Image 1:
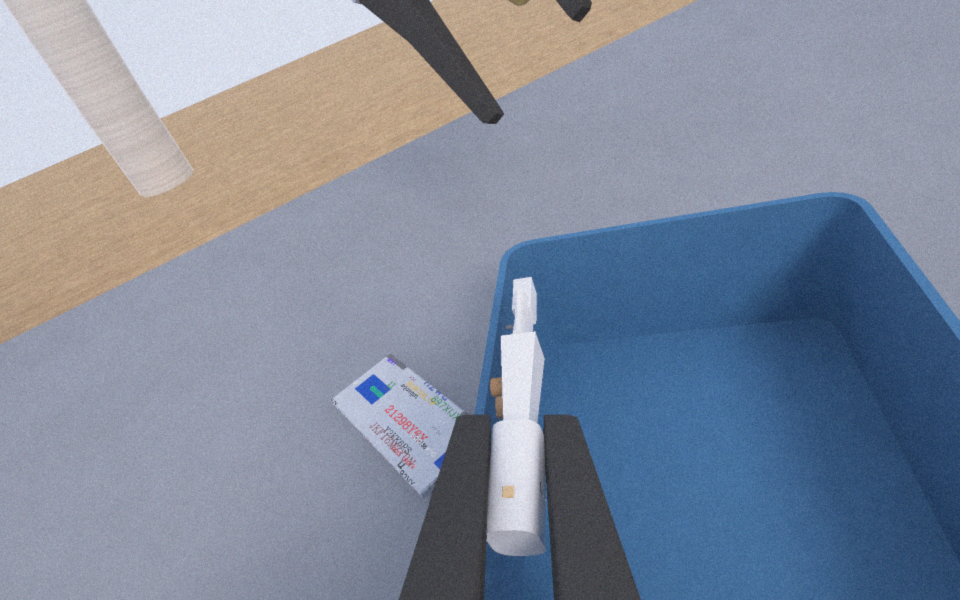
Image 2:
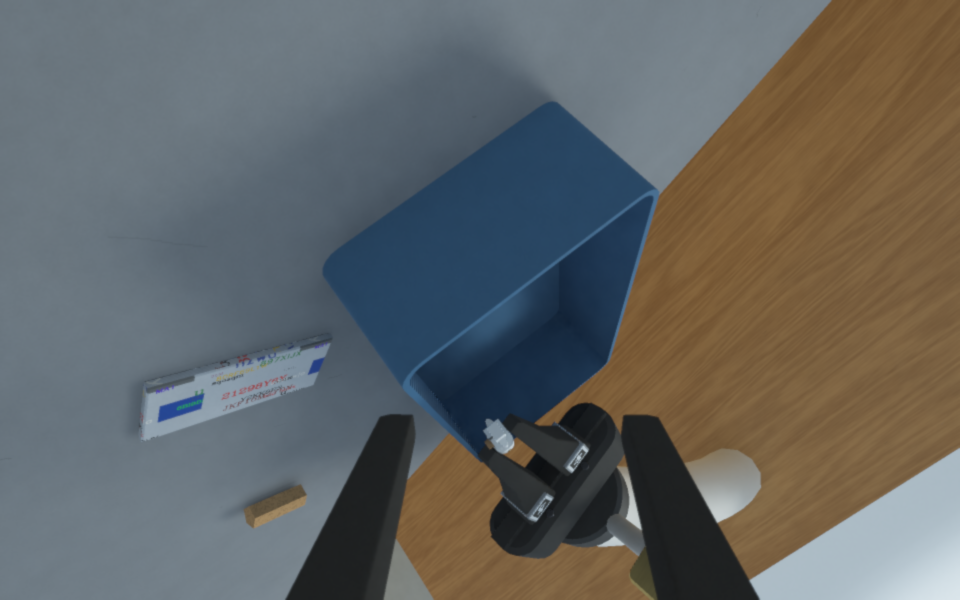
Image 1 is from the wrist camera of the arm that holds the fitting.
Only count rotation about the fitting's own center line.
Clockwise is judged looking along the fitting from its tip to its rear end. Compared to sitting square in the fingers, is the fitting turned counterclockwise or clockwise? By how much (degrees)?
clockwise, 14°
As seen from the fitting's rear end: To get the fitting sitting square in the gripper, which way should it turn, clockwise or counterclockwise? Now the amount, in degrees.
clockwise, 14°
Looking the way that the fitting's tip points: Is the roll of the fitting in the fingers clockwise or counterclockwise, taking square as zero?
counterclockwise
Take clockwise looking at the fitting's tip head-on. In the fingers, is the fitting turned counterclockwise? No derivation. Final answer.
no
